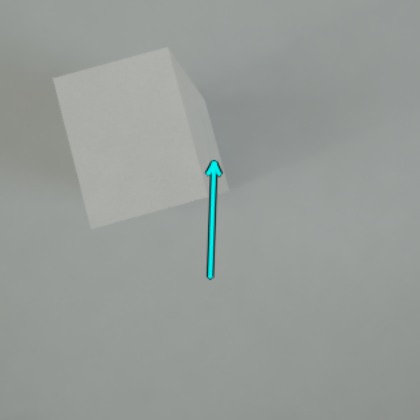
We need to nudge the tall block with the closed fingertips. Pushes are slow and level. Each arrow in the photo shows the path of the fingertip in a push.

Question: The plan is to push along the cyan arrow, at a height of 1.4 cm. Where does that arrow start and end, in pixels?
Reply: From [210, 276] to [214, 163]

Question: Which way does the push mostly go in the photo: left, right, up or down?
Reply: up

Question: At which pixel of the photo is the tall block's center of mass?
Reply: [162, 148]

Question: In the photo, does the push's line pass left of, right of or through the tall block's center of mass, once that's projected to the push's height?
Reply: Right of it

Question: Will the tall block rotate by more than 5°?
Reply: Yes
